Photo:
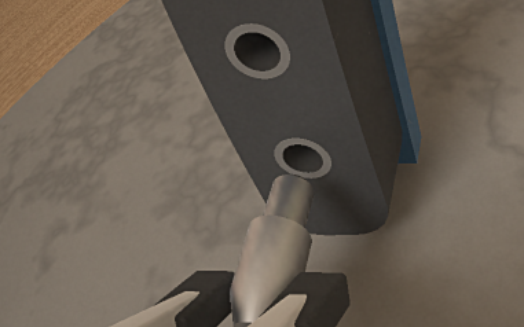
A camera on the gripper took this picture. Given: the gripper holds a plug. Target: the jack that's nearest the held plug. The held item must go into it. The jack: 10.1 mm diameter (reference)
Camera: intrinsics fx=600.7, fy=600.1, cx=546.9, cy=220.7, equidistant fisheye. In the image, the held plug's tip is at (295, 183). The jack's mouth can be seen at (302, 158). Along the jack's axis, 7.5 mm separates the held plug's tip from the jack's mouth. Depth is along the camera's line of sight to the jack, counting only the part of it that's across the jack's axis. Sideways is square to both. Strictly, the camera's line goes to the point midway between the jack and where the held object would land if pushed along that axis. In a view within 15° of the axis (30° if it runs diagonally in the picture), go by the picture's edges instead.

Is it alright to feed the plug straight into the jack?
Yes. It's lined up and straight, so guide it straight in.
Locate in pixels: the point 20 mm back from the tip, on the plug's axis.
(273, 259)
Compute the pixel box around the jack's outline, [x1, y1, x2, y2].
[282, 144, 323, 172]
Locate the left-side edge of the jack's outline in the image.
(282, 152)
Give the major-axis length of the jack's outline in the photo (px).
42
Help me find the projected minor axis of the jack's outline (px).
27
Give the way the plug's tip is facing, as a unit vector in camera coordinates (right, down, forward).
[-0.02, -0.81, 0.59]
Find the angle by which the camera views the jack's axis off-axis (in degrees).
52
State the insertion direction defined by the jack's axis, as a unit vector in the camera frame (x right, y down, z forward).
[-0.01, -0.81, 0.58]
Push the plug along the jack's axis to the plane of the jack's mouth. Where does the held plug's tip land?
(302, 158)
